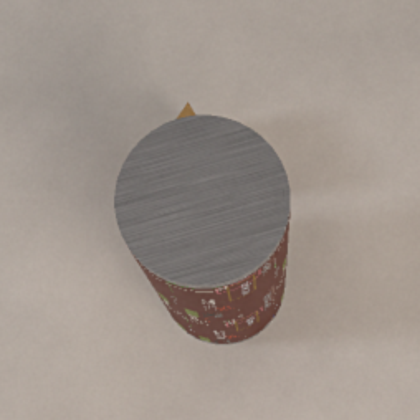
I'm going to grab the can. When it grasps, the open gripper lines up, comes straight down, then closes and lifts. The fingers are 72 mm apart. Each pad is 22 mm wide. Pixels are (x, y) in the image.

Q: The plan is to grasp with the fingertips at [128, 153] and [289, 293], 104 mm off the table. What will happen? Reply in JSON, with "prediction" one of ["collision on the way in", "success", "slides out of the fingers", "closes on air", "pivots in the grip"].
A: {"prediction": "success"}
